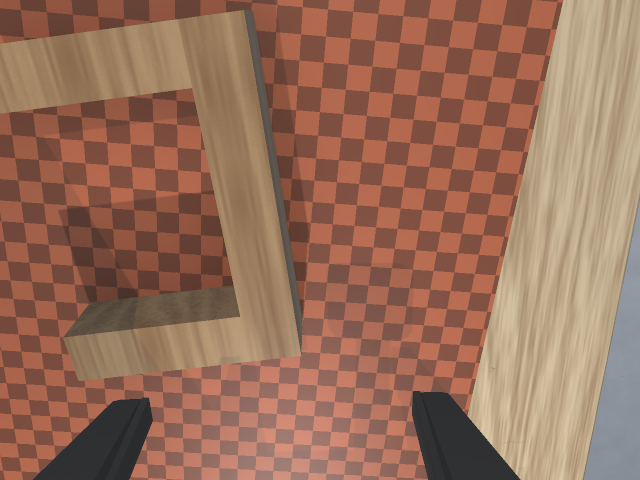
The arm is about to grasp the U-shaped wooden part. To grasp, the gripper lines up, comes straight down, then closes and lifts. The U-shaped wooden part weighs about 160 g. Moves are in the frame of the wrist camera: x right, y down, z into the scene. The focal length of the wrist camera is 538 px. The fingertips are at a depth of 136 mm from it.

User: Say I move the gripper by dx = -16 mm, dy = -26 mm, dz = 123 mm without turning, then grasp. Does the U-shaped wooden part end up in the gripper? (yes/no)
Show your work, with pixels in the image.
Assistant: Open fingertips: (198, 275) and (335, 272)
Their height above the table: 18 mm
Way in: clear.
The fingers overlap it by 16 mm from their tips.
Width at the pads: 25 mm
Once gripped, the pads press on it about 5° from head-on.
Weight: about 160 g
Center of mass: (189, 204), 48 mm horizontally from the middle of where it's gripped
The pads can hold that.
Answer: yes
